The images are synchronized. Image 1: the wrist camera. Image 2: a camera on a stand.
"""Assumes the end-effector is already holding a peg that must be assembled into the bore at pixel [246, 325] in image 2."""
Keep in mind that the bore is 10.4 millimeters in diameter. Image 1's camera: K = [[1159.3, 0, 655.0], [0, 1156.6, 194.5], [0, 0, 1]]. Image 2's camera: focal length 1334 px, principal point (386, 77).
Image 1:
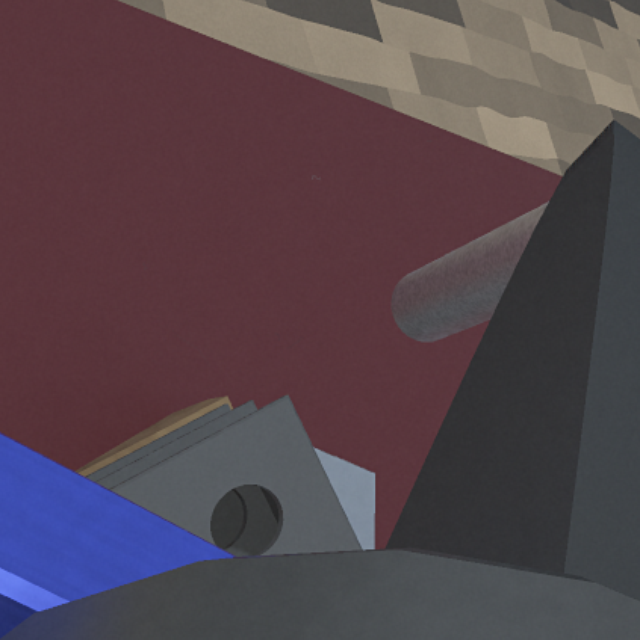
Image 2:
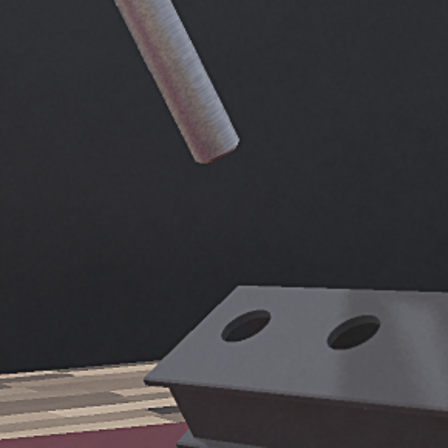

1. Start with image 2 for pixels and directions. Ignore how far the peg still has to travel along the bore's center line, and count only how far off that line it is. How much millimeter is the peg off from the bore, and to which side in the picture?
9.6 mm to the right
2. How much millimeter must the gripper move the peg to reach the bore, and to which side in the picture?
9.6 mm to the left
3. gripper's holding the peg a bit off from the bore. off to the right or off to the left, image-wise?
to the right
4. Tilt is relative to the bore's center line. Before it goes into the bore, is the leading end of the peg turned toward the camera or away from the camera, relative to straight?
toward
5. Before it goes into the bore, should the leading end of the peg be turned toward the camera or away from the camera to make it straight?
away
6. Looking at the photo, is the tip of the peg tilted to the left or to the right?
To the right.
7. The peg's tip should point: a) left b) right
a
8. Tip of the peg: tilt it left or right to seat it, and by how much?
Left by 2°
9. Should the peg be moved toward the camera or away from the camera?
toward the camera
